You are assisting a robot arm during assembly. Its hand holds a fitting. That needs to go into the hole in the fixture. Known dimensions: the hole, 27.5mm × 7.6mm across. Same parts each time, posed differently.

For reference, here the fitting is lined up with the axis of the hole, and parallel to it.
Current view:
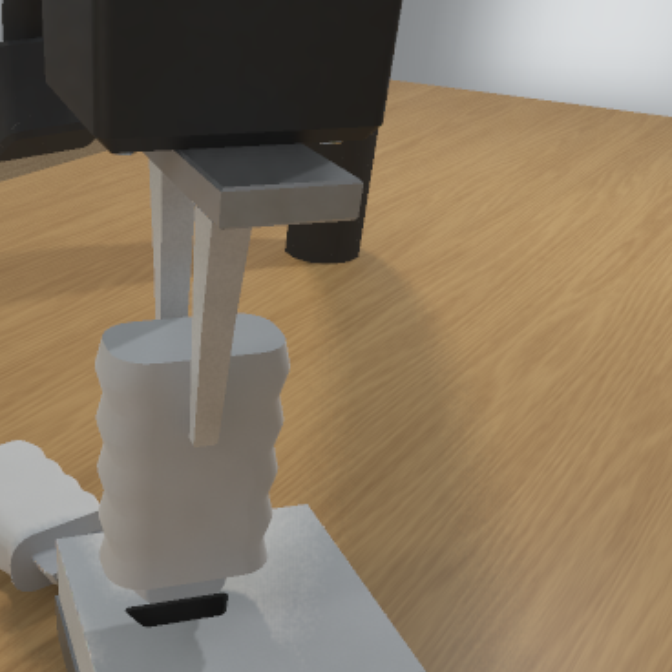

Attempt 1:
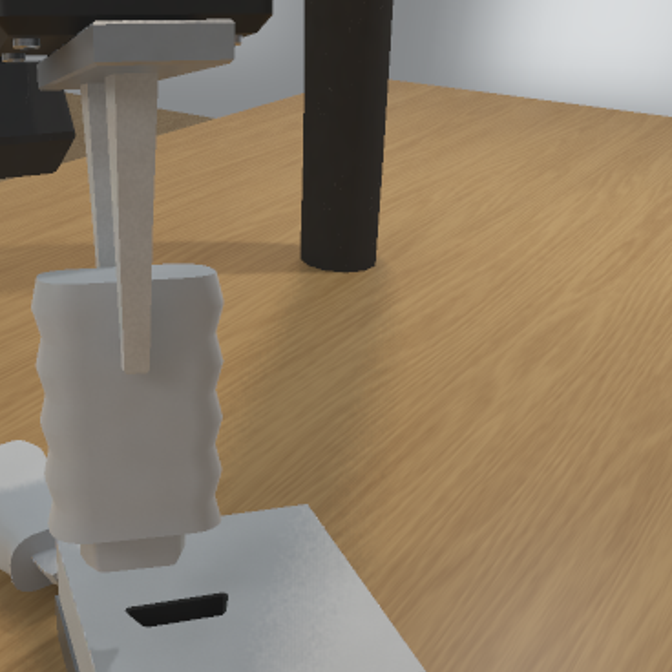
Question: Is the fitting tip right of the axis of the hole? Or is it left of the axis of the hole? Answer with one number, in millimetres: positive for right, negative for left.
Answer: -12
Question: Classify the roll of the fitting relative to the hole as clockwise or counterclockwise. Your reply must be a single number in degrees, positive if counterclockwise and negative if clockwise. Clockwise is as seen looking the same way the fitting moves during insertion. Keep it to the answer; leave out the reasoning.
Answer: -3.6
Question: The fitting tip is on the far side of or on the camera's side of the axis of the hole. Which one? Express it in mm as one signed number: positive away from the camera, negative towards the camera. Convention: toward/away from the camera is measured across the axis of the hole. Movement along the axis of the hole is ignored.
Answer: -3
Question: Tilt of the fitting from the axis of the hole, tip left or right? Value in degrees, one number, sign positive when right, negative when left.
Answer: 2.5
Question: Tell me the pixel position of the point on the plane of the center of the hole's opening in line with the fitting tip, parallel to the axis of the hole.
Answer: [135, 616]

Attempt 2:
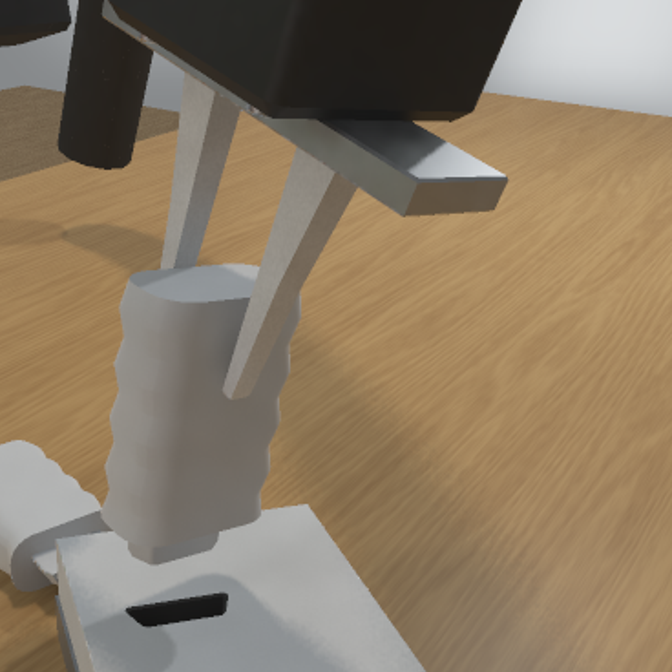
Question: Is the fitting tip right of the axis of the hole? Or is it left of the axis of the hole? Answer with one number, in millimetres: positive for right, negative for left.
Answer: -2
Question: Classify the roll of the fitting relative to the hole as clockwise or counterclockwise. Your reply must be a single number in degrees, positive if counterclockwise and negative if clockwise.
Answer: 18.0
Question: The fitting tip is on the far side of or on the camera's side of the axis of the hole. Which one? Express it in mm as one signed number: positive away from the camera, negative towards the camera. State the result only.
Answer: 5
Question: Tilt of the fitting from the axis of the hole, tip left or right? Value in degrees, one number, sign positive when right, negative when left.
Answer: -4.9
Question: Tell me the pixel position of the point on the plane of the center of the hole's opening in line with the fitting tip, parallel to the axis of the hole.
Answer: [174, 597]

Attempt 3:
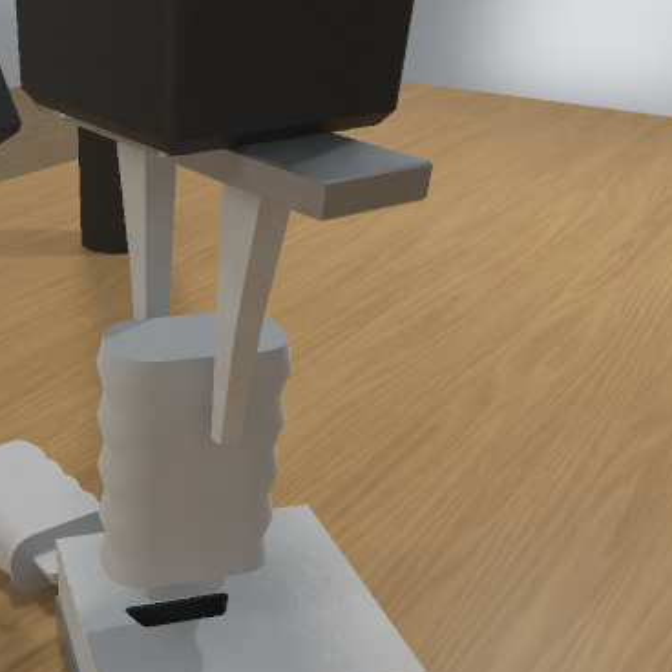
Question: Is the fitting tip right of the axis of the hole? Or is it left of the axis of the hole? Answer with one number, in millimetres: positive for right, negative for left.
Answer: 0
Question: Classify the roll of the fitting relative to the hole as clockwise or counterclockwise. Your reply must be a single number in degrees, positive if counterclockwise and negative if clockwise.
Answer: 0.0
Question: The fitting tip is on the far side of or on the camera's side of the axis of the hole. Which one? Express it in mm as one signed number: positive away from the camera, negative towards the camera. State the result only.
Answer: 0
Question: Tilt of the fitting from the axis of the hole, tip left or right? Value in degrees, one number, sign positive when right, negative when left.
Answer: -0.3
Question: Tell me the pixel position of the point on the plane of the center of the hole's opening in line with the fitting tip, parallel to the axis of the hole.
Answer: [180, 610]

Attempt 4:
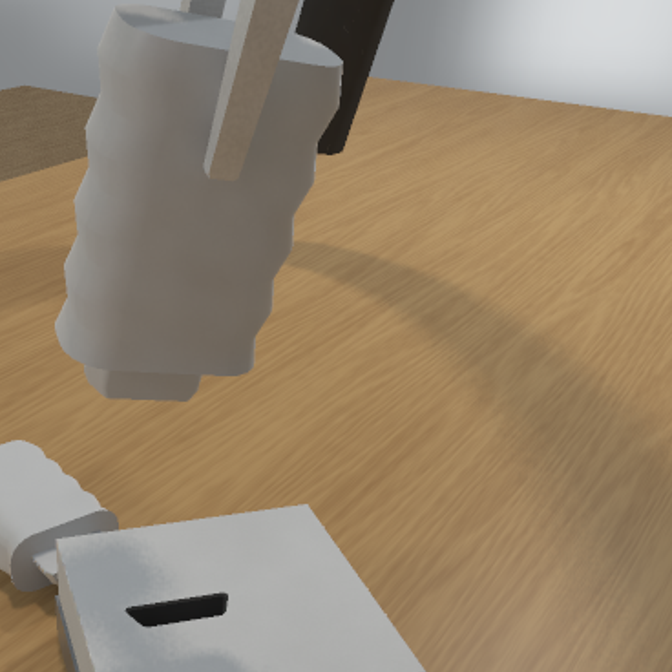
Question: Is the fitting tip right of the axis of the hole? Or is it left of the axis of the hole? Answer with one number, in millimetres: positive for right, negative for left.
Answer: -10
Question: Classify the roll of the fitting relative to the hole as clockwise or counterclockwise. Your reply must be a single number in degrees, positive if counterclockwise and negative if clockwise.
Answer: 0.0
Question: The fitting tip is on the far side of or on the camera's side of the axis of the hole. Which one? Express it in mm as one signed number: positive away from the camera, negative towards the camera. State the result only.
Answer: -4
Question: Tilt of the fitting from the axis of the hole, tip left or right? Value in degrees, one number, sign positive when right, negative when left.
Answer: -11.2
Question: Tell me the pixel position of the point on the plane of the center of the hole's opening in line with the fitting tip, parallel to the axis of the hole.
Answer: [141, 619]

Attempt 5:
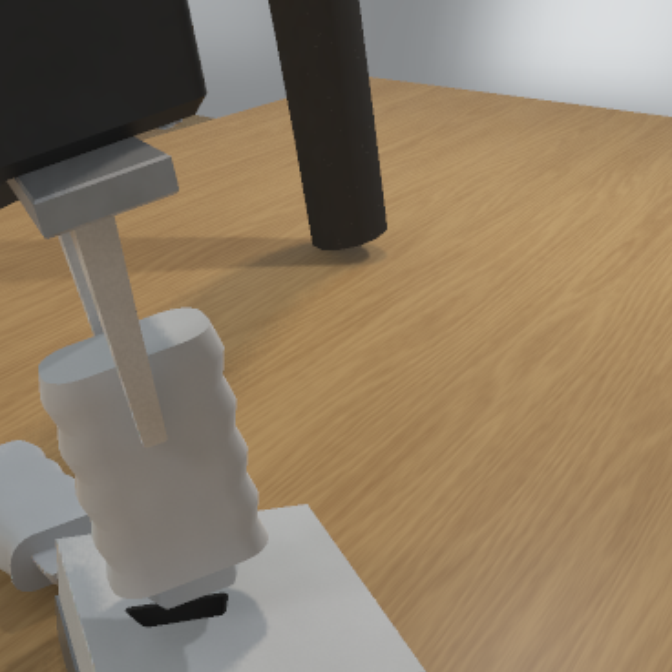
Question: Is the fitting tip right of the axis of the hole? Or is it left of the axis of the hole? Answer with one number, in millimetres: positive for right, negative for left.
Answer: 4
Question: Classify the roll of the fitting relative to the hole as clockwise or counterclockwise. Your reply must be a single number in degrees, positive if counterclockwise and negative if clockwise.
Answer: 0.0
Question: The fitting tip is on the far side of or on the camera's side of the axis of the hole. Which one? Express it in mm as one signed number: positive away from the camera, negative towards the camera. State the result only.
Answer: 1
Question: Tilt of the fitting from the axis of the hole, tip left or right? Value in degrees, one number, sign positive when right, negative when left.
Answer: 16.2
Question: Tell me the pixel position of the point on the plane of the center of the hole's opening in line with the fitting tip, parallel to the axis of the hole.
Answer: [196, 607]

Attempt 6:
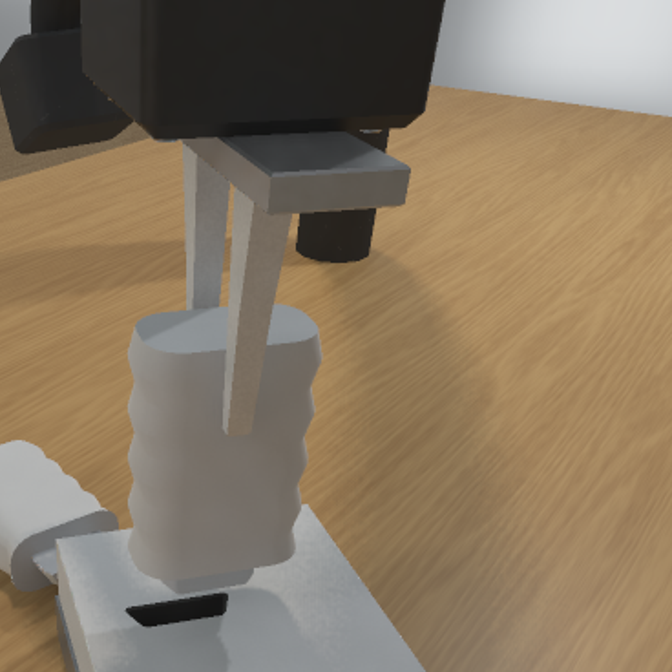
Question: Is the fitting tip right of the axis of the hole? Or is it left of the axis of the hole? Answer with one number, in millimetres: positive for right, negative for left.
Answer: 7
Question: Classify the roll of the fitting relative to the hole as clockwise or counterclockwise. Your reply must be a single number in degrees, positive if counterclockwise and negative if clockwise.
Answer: 0.0
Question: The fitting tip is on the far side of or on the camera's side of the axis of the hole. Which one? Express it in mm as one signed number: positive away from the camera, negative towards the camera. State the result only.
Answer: 2
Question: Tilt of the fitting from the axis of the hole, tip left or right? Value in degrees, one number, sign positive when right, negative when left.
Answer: 0.2
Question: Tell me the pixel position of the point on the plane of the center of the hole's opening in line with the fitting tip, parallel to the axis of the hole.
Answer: [207, 606]

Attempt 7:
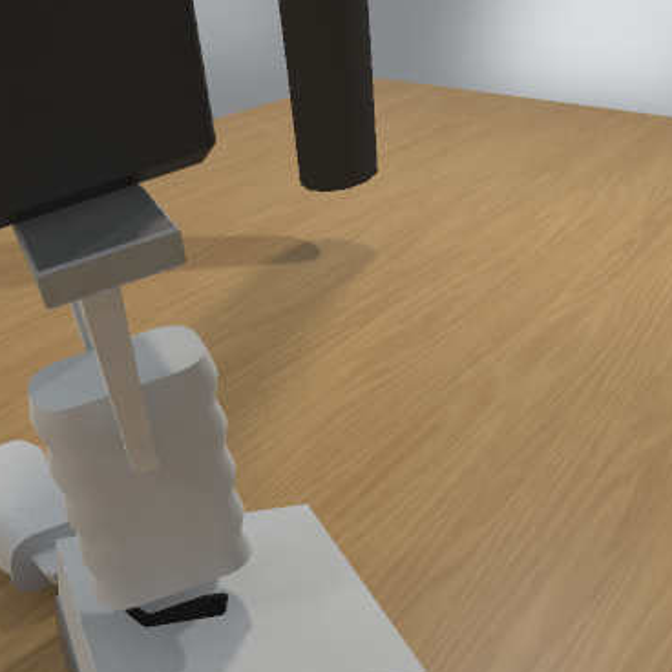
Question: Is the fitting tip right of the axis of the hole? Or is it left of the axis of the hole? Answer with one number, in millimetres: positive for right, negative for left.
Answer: -1
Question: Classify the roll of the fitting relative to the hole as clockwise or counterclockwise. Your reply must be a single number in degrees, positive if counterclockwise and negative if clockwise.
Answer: 0.0
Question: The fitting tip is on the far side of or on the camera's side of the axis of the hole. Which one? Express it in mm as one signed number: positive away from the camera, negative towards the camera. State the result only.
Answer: 3
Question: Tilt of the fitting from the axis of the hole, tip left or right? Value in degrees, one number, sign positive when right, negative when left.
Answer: 13.1
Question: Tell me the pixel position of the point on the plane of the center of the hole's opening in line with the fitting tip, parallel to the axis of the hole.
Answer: [178, 603]
